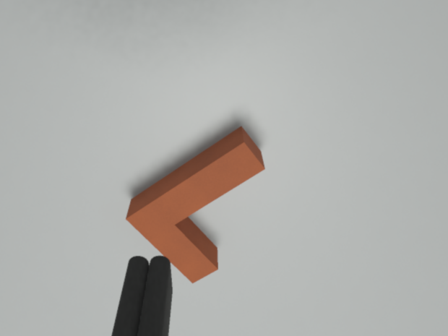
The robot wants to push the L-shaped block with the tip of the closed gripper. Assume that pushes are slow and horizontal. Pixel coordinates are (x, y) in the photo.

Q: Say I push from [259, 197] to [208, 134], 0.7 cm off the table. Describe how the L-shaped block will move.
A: It slides, and turns counterclockwise by about 35° (seen from above).
